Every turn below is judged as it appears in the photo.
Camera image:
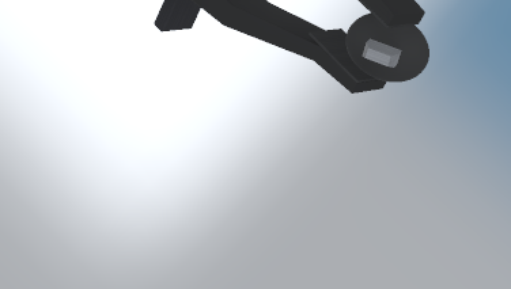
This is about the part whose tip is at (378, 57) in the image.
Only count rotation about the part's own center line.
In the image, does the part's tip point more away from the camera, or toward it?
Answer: toward
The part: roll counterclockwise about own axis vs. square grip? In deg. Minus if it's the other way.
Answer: 11
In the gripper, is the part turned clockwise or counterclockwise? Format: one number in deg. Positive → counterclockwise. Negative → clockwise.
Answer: 11
